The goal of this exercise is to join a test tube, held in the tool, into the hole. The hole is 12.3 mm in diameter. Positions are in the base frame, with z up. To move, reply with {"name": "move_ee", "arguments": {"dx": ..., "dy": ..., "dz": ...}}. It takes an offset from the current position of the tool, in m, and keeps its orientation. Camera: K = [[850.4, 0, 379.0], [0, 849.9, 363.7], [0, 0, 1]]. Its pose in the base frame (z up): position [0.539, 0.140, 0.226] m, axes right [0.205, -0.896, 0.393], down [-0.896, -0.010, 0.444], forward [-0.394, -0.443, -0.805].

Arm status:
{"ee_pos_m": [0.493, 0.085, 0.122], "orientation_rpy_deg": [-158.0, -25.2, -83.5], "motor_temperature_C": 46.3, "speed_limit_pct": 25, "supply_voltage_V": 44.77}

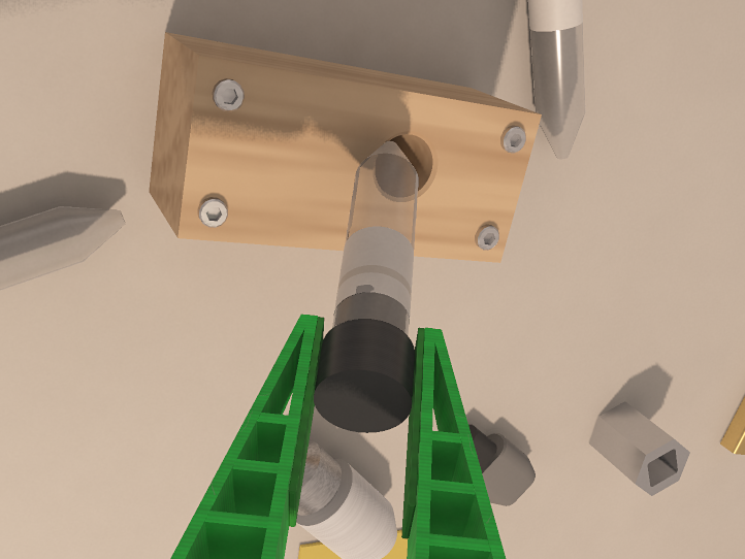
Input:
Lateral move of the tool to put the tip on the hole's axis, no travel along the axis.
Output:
{"name": "move_ee", "arguments": {"dx": -0.003, "dy": -0.005, "dz": 0.000}}
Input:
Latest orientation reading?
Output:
[-158.0, -25.2, -83.5]
